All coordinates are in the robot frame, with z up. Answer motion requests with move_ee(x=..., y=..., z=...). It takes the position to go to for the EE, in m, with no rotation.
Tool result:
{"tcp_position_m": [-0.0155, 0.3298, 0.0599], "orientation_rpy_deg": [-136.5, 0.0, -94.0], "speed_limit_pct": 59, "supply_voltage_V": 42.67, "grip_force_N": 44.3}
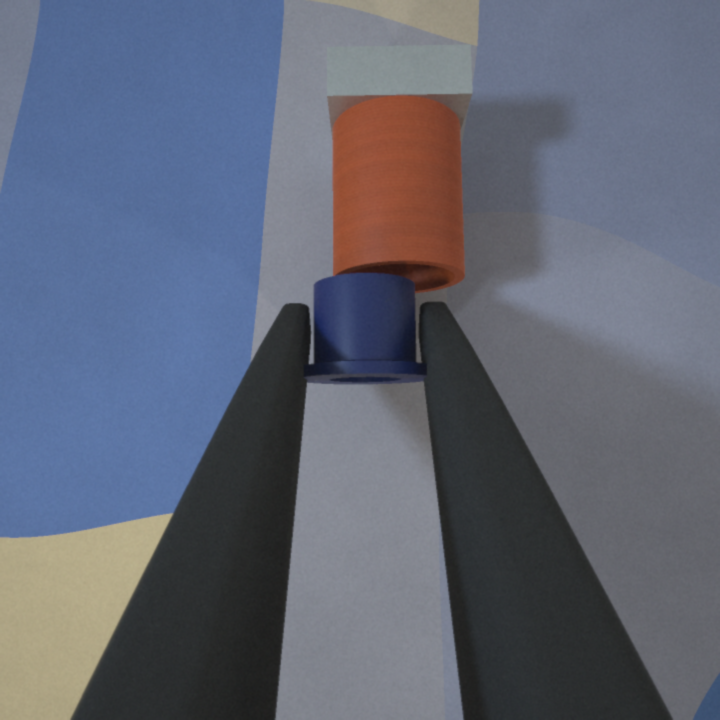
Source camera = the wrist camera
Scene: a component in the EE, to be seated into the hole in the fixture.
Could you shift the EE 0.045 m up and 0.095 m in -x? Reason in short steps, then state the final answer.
Now at [-0.0155, 0.3298, 0.0599]
Move by [-0.0950, 0.0000, 0.0450]
x: -0.0155 - 0.0950 = -0.1105
y: 0.3298 + 0.0000 = 0.3298
z: 0.0599 + 0.0450 = 0.1049
Final answer: move_ee(x=-0.1105, y=0.3298, z=0.1049)
